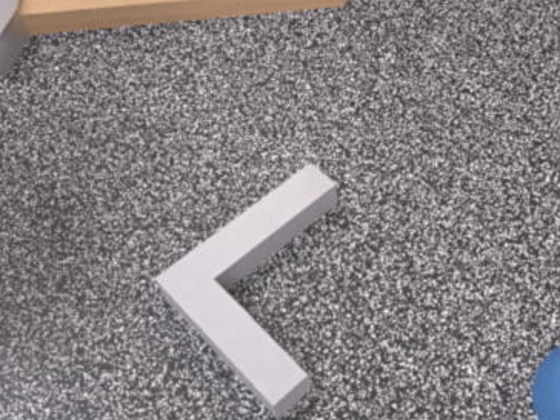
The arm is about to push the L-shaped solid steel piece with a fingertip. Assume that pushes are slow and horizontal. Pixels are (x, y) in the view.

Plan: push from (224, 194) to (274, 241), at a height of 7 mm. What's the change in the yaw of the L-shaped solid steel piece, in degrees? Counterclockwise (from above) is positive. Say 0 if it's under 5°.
-15
